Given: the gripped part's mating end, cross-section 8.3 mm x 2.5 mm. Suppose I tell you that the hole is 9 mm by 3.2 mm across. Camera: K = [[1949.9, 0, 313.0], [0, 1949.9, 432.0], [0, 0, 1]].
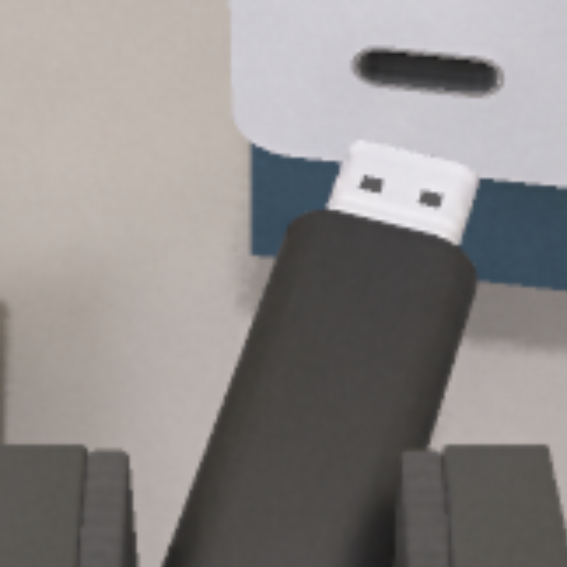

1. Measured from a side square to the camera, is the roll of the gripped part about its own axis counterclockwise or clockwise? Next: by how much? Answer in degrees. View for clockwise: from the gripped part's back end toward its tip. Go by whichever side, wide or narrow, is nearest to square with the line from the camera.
counterclockwise, 8°

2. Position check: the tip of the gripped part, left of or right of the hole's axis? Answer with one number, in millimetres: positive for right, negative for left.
0

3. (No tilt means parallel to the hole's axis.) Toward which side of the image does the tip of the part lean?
Right
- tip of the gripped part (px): (414, 162)
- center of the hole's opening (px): (428, 71)
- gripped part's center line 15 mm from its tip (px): (346, 361)
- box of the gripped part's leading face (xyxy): [349, 137, 479, 186]
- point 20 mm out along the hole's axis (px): (396, 337)
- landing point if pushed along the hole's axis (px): (425, 71)
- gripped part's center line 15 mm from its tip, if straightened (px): (389, 369)
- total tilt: 9°
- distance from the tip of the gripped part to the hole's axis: 0 mm
